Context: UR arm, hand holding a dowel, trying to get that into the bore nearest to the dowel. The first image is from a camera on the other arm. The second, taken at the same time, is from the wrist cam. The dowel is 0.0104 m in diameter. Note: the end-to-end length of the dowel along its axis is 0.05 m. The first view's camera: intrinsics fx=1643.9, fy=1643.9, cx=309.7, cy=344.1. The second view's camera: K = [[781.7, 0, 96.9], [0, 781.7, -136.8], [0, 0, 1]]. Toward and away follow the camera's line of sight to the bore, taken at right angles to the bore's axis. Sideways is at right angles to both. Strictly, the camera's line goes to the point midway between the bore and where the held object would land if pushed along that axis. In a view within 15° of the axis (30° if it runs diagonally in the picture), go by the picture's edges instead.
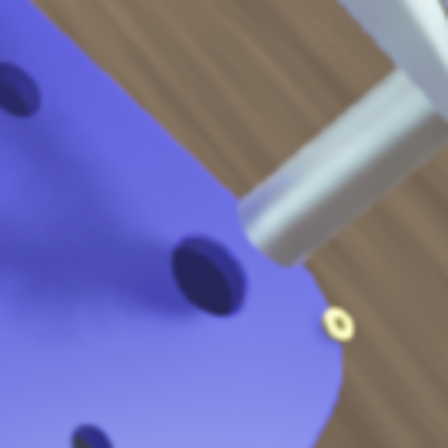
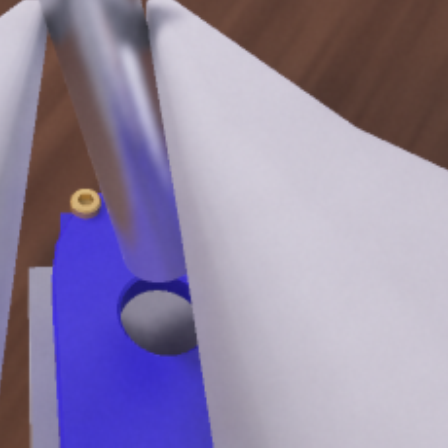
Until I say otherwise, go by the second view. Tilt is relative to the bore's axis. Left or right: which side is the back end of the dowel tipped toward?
Left
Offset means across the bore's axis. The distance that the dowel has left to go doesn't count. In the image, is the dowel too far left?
Yes
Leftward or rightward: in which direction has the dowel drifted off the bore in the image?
Leftward
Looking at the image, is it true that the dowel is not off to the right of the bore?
Yes
